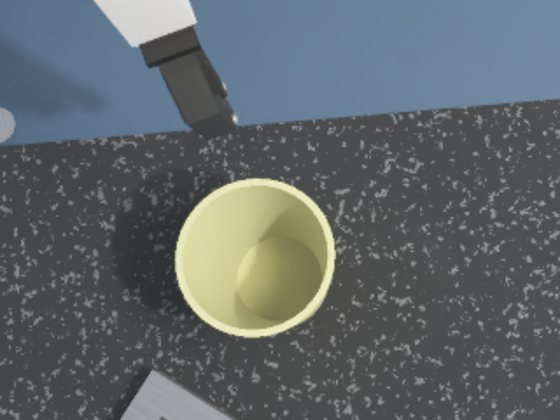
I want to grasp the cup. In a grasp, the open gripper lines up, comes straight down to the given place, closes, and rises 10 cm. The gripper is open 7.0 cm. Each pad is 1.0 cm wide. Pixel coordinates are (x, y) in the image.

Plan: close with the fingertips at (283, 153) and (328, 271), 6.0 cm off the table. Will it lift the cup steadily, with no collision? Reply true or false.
false
